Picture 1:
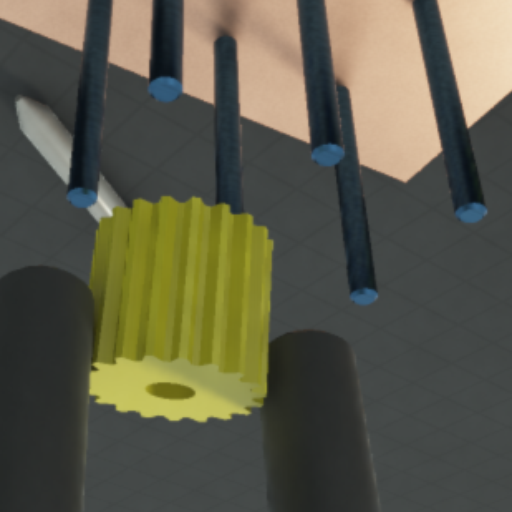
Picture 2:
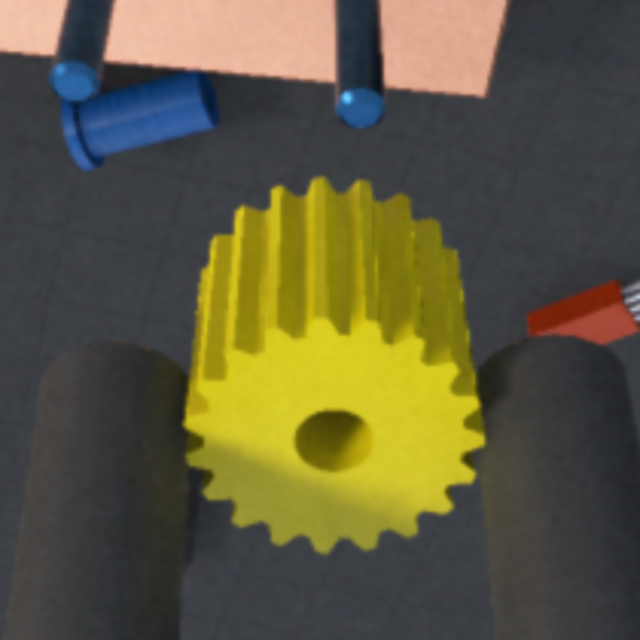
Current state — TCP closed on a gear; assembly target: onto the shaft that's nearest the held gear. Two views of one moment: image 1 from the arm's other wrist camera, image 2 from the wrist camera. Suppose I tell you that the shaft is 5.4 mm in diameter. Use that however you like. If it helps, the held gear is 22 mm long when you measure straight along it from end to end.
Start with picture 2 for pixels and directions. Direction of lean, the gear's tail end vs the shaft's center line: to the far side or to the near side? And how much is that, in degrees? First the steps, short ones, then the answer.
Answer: Leading end at (331, 290)
20 mm back along its center line: (333, 427)
If it were straight, that would be at (332, 458)
The difference has a component of 28.1 px to the near side
At about 7.87 px/mm, that's 28.1 / 7.87 = 3.6 mm
Its tail end leans asin(3.6 / 20) = 10° that way, so its leading end points to the far side
=> Near side, 10°
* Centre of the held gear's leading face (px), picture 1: (183, 239)
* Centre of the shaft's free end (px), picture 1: (165, 93)
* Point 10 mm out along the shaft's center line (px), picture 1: (164, 140)
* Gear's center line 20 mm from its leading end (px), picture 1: (171, 378)
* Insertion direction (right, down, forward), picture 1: [0.03, -0.77, 0.64]
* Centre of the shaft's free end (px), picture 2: (361, 113)
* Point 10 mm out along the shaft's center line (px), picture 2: (363, 173)
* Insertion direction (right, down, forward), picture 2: [0.02, -0.64, 0.77]
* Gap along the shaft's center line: 27.2 mm
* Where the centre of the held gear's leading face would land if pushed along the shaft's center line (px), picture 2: (329, 111)
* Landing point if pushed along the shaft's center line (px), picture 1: (185, 99)
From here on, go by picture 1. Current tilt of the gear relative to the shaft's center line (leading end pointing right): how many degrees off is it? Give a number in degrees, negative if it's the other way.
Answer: 4
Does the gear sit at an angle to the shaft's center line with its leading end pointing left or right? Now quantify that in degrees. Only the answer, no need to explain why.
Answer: Right, 4°
